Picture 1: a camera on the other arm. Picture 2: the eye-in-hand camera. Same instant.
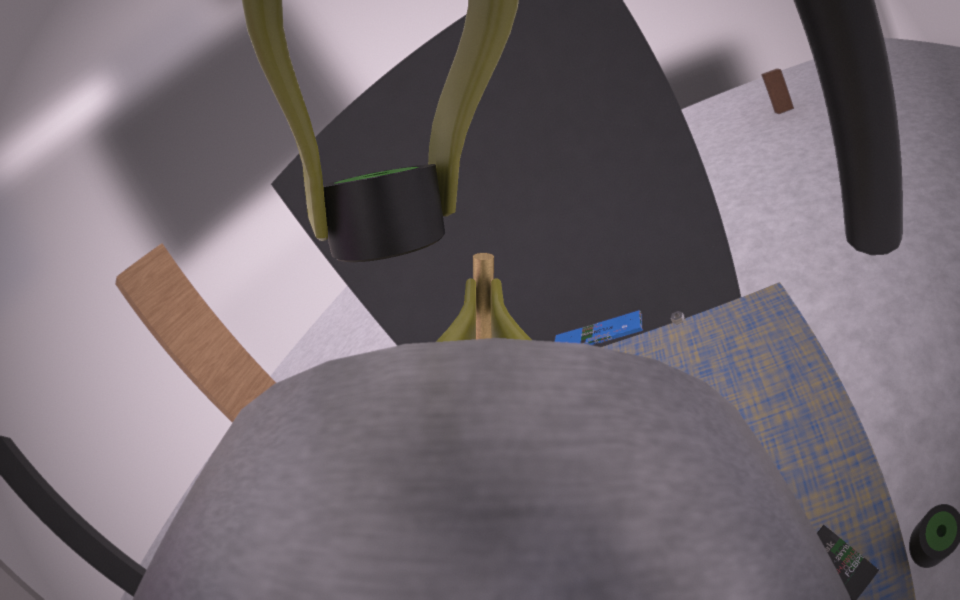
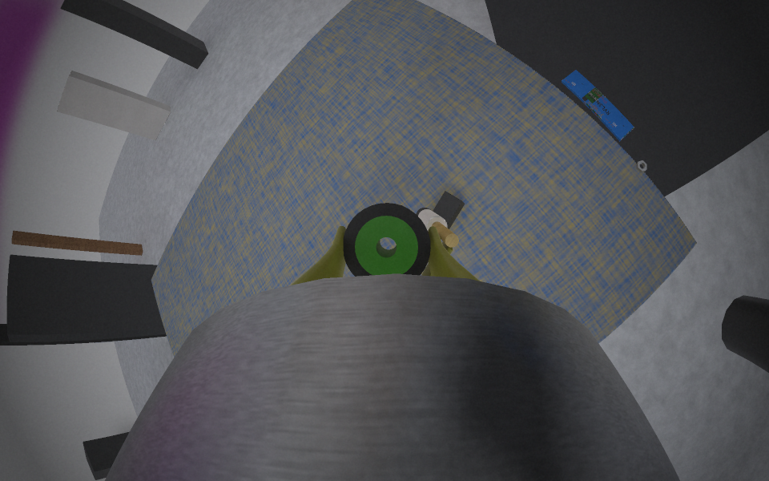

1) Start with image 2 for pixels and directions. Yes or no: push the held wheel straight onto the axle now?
No. Tilt the held wheel's rear end 4° right and 5° down in the image, pivoting on its leading end. Move the held wheel 31 mm right and 2 mm down in the image. Then guide it straight on.
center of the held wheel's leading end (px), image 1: (388, 243)
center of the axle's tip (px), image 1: (483, 256)
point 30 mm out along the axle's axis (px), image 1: (483, 164)
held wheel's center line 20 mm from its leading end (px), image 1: (376, 175)
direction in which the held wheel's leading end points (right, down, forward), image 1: [0.11, 0.91, 0.40]
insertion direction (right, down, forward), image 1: [0.00, 0.90, 0.44]
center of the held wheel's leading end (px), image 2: (388, 240)
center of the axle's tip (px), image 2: (452, 240)
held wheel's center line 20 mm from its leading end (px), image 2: (386, 247)
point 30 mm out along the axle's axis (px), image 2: (470, 256)
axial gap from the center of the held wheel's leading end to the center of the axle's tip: 9 mm
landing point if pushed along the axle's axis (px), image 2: (387, 236)
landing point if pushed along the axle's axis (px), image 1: (391, 273)
